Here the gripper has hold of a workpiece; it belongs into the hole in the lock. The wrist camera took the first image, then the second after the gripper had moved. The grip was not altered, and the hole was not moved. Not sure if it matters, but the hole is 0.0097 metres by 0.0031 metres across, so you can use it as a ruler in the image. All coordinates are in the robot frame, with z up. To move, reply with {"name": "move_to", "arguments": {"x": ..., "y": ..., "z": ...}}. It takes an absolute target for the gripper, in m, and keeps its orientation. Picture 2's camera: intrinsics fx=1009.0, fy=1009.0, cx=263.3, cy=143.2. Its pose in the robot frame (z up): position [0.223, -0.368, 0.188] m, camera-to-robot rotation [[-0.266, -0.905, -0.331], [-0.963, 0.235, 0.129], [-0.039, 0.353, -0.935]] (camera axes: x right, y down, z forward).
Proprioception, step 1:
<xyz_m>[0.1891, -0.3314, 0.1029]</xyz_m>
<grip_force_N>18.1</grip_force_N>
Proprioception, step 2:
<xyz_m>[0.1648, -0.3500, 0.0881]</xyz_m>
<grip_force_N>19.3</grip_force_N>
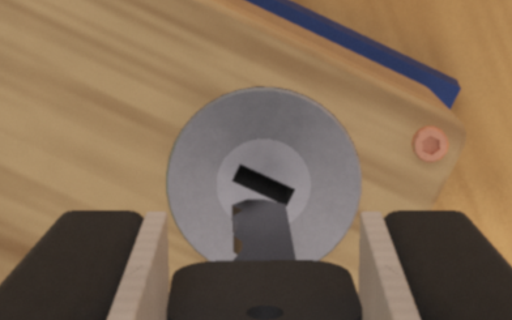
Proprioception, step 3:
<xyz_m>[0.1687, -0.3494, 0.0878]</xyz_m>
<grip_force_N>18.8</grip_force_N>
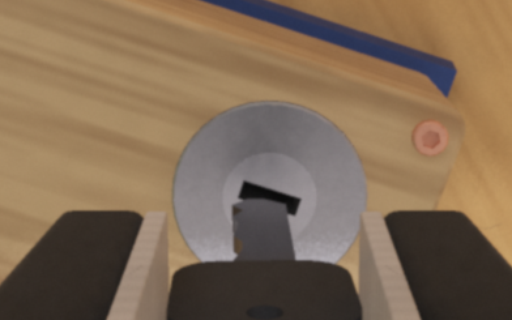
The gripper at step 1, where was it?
[0.1891, -0.3314, 0.1029]

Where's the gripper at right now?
[0.1687, -0.3494, 0.0878]

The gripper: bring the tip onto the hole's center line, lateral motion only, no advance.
{"name": "move_to", "arguments": {"x": 0.1674, "y": -0.3513, "z": 0.0878}}
